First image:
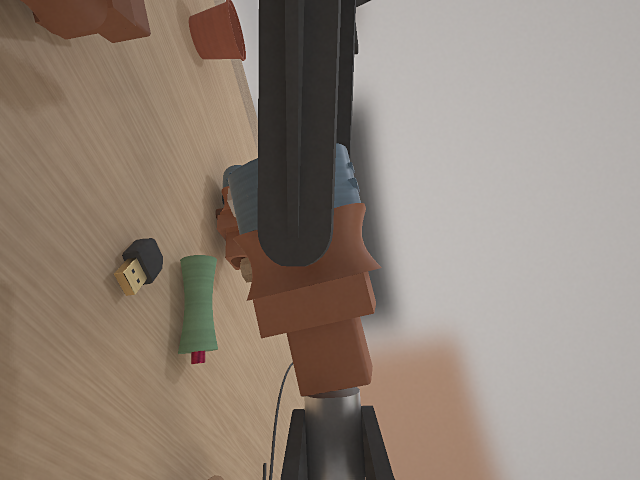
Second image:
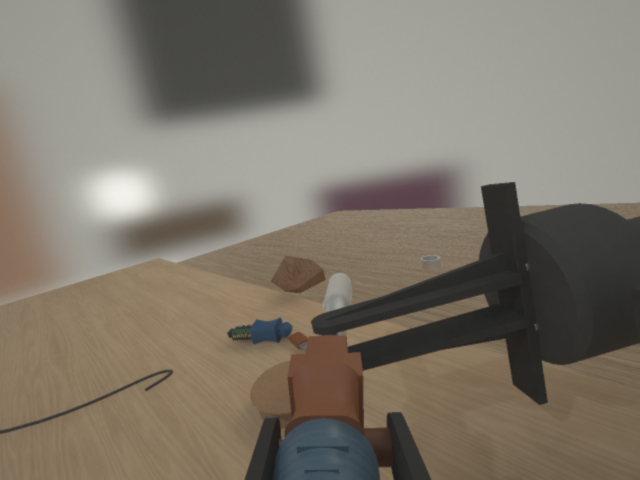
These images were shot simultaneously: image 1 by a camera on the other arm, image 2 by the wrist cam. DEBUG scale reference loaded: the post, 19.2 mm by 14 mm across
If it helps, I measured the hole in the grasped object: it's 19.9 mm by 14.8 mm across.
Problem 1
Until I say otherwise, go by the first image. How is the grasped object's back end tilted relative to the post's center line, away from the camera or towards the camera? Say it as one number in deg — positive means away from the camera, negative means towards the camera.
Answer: -2
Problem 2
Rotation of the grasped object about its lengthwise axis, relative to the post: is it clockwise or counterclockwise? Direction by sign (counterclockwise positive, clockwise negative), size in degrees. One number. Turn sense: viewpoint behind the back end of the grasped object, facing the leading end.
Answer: -11
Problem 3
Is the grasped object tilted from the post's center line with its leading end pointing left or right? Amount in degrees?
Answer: 11° right
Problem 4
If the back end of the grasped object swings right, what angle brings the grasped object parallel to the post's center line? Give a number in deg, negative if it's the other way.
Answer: +11
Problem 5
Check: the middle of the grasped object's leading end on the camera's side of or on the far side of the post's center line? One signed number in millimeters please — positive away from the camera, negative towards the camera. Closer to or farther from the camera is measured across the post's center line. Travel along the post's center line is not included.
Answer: +0.1
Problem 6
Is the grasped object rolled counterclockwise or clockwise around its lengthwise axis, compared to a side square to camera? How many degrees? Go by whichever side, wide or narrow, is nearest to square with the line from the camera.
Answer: 12° clockwise
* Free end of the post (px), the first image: [331, 391]
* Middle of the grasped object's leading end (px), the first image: [338, 381]
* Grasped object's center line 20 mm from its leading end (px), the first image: [324, 323]
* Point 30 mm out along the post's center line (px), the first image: [326, 302]
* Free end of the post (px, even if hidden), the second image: [329, 357]
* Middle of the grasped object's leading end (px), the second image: [328, 356]
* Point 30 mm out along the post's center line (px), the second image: [324, 396]
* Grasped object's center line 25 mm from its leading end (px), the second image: [327, 397]
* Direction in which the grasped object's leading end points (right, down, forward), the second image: [0.03, -0.33, 0.94]
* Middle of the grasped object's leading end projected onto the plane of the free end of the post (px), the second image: [328, 353]
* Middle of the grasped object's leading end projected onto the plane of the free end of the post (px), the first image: [339, 390]
